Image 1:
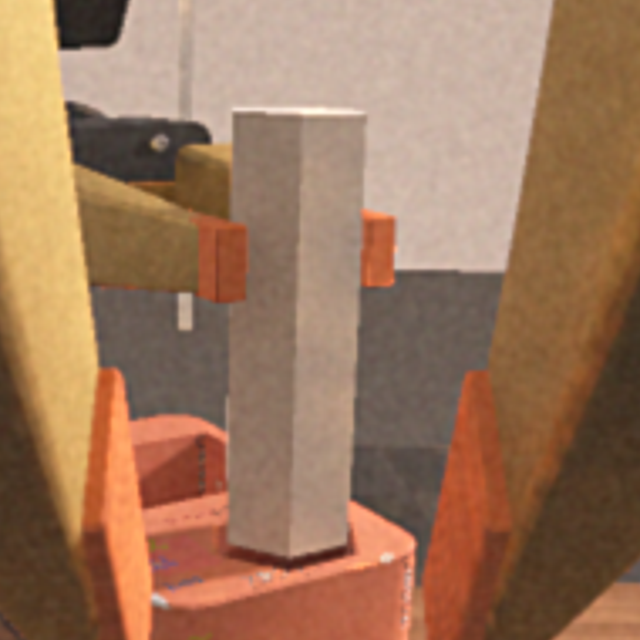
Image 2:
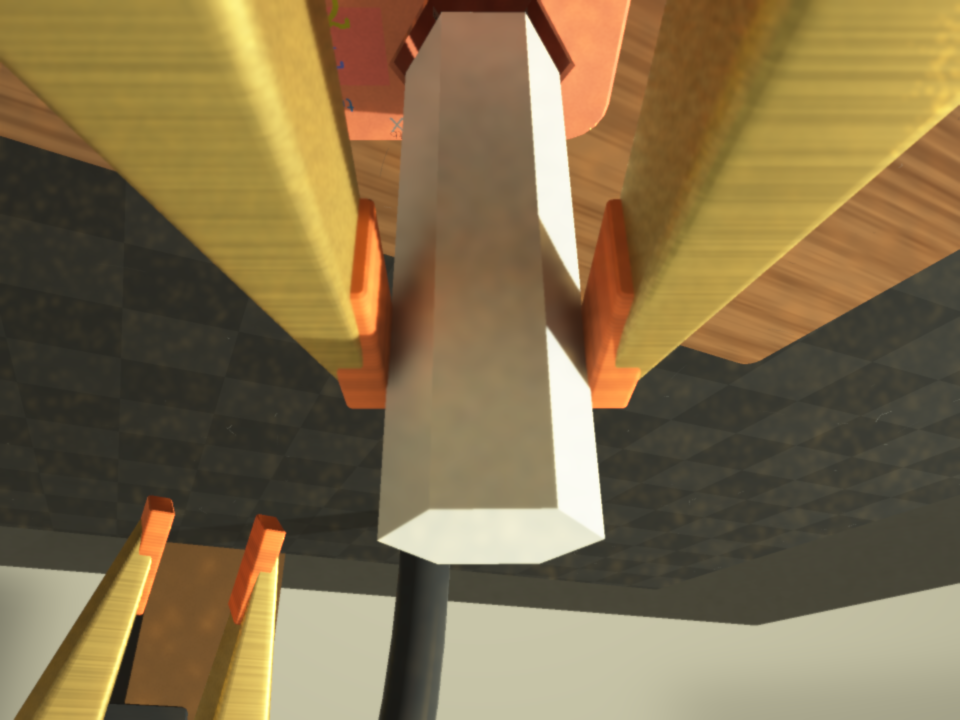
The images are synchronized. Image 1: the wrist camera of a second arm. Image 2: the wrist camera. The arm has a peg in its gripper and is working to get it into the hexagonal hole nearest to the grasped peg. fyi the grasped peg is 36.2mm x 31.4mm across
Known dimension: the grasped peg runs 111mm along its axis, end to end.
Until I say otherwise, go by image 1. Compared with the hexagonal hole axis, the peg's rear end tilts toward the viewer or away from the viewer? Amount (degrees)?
0°
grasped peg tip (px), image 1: (285, 530)
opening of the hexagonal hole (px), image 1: (284, 537)
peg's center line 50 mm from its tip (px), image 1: (290, 349)
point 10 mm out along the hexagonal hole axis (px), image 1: (285, 503)
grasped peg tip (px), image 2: (482, 73)
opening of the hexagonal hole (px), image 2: (482, 65)
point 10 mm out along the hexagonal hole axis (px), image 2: (482, 94)
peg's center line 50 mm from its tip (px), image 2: (485, 239)
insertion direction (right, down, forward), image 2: [-0.01, -0.87, 0.49]
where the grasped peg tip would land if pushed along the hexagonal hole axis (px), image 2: (482, 66)
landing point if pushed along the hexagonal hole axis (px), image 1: (285, 538)

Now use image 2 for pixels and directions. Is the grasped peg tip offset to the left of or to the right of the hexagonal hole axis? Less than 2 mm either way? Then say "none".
none

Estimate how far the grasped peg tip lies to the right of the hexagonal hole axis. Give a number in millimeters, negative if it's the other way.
0.1
